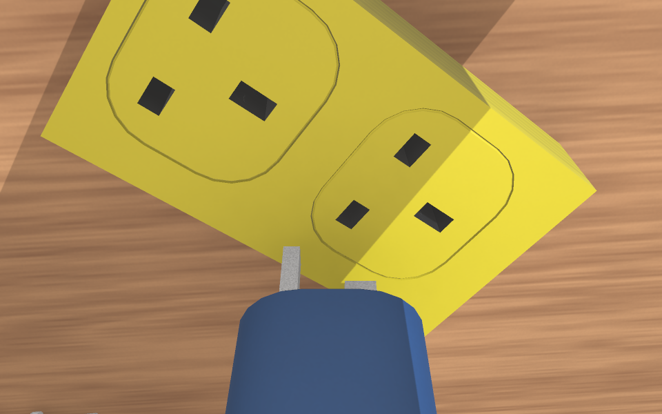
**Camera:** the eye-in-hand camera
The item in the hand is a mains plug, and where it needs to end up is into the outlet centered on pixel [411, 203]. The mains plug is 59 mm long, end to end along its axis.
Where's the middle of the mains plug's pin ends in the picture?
[330, 284]

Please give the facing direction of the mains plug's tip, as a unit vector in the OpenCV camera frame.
[0.00, -0.63, 0.78]

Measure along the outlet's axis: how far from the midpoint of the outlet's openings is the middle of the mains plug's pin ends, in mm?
3.8 mm

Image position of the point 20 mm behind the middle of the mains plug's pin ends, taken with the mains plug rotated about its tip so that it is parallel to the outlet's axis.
[334, 344]

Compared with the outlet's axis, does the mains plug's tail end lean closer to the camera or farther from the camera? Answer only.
Farther

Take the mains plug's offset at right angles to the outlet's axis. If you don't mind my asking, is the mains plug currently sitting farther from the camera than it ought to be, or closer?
farther

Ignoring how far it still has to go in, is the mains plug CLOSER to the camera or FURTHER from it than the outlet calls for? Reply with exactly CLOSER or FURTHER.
FURTHER

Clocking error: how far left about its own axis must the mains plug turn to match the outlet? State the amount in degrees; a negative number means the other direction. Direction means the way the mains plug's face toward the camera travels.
-37
